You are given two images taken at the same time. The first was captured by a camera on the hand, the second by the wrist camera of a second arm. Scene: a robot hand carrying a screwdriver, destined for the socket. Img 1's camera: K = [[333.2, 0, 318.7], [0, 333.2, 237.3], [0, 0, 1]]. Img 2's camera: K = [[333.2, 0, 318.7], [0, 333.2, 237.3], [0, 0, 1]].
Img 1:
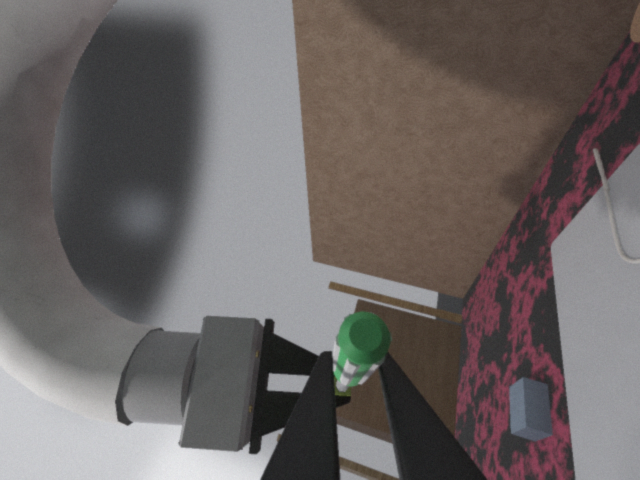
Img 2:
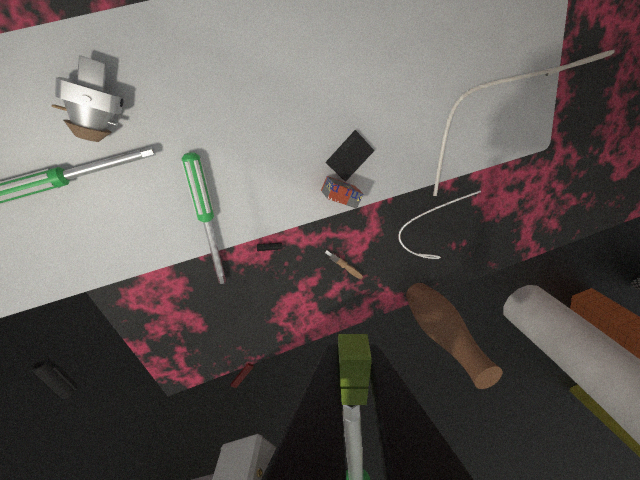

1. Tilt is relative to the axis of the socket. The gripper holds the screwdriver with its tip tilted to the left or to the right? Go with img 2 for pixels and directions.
The tip is tilted to the left.
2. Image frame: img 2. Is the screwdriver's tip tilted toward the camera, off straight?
Yes.
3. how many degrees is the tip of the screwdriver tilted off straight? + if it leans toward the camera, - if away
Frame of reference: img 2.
+3°
